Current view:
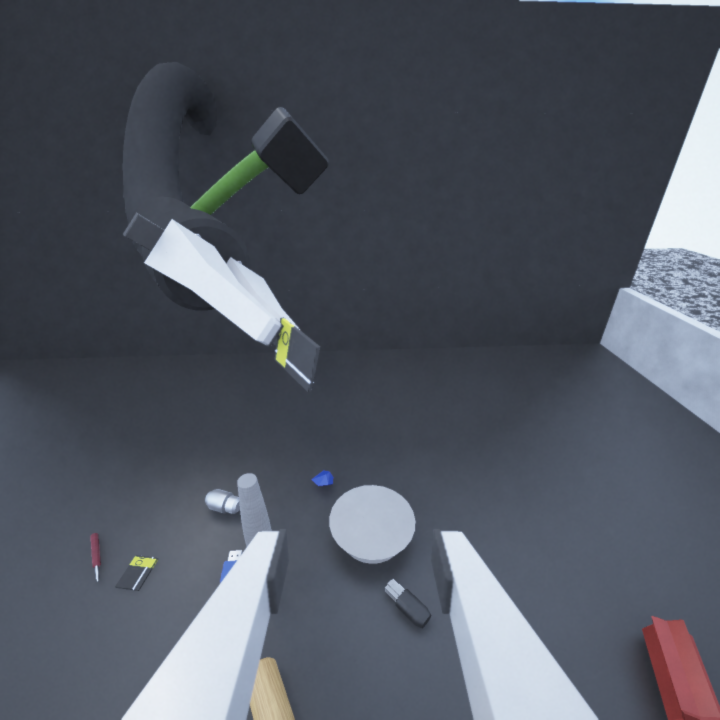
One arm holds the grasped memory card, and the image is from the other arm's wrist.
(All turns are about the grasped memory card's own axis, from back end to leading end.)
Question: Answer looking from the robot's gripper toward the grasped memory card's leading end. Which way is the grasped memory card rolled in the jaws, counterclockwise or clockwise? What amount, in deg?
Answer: Clockwise, 30 degrees
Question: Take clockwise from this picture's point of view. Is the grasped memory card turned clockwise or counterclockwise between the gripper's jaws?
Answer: Counterclockwise
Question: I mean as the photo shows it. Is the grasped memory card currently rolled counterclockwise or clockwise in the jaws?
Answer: Counterclockwise
